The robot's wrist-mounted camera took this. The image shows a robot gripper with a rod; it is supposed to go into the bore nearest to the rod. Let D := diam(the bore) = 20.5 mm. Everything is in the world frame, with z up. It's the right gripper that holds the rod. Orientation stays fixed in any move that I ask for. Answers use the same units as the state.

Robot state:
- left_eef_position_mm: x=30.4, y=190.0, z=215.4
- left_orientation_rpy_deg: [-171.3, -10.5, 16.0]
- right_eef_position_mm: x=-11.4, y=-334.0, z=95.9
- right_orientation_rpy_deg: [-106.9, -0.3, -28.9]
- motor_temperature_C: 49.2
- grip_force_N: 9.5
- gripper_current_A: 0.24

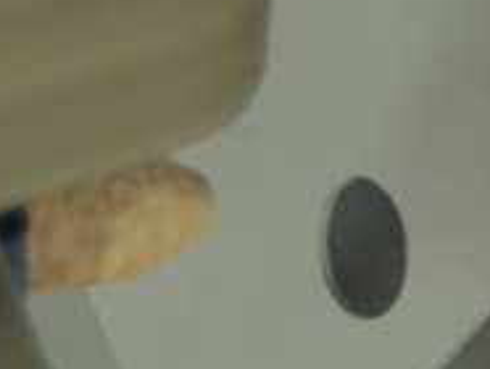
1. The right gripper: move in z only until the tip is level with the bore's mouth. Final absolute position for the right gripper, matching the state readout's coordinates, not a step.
x=-11.4, y=-334.0, z=74.6
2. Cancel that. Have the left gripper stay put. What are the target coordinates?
x=30.4, y=190.0, z=215.4
